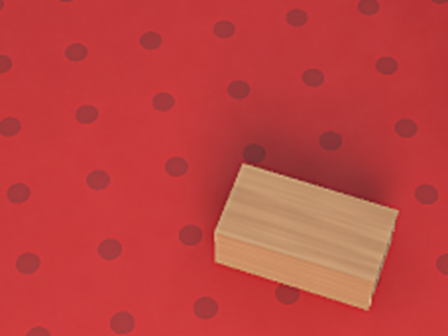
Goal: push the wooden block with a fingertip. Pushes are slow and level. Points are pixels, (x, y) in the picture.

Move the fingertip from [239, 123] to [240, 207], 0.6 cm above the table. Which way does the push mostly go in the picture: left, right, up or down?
down

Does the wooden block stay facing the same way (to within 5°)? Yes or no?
No
